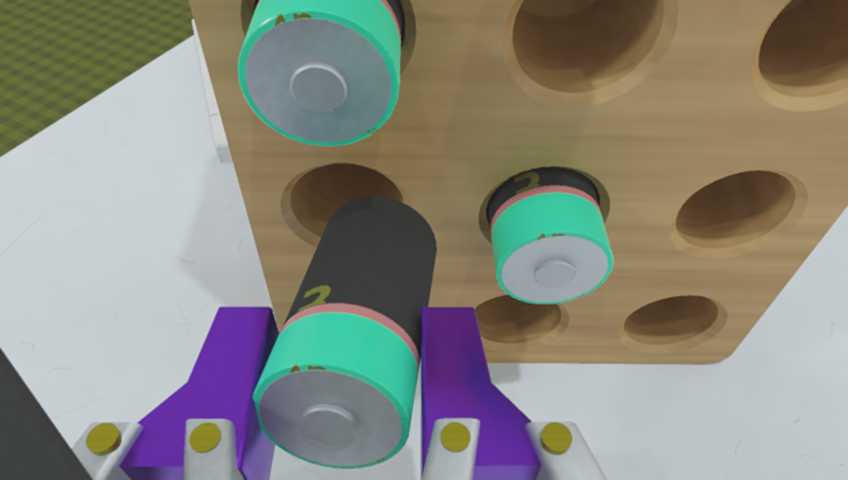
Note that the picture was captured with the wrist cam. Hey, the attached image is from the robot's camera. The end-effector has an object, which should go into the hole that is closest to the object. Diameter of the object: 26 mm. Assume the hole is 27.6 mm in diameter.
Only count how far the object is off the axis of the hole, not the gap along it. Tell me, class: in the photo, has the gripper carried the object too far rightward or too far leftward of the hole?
It has carried it too far rightward.
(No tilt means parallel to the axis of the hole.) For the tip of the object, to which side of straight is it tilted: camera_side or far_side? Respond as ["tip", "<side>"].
["tip", "far_side"]
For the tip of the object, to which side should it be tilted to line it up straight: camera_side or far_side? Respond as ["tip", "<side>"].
["tip", "camera_side"]
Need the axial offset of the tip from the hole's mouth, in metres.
0.010
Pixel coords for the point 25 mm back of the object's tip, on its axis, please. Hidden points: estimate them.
[359, 317]
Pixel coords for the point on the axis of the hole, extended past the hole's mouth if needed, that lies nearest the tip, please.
[343, 244]
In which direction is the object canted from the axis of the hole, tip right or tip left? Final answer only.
Right
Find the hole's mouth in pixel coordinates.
[347, 212]
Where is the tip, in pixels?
[380, 244]
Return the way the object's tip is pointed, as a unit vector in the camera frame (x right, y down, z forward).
[0.10, -0.57, 0.82]
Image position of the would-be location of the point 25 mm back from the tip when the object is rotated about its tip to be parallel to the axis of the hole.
[375, 338]
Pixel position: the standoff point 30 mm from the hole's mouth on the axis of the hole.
[335, 316]
